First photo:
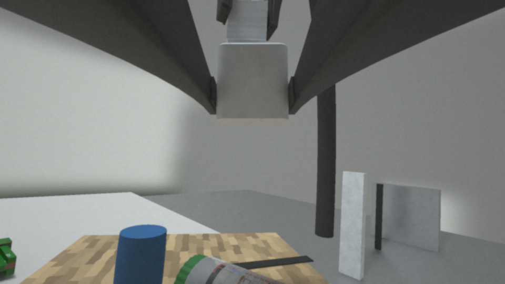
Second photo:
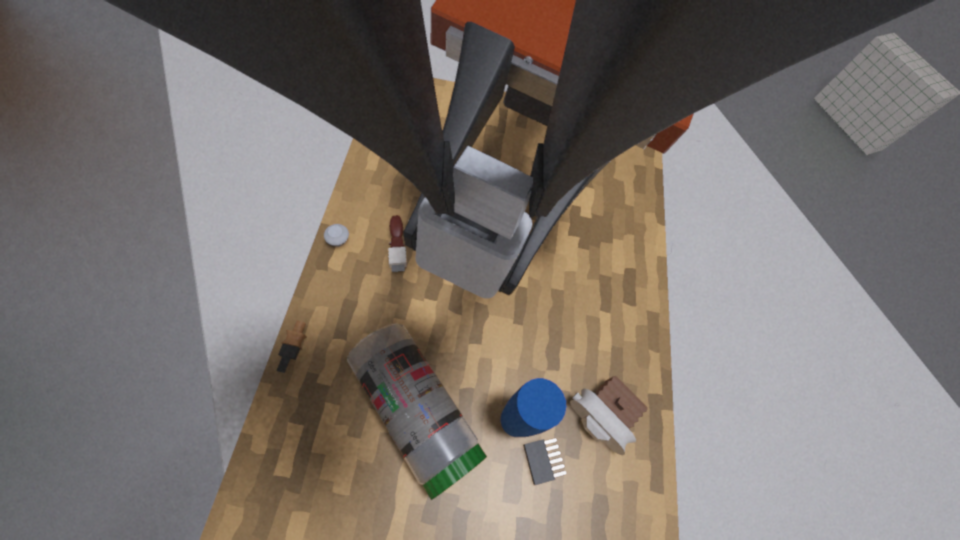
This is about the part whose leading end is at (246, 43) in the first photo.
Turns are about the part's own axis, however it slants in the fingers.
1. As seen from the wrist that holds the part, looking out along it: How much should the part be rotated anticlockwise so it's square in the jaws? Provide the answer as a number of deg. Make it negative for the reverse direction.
25
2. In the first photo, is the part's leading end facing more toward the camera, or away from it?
toward
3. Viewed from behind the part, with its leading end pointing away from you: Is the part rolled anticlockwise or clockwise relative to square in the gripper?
clockwise
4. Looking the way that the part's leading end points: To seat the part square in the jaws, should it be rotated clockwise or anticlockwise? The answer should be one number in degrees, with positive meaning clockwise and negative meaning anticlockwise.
-25
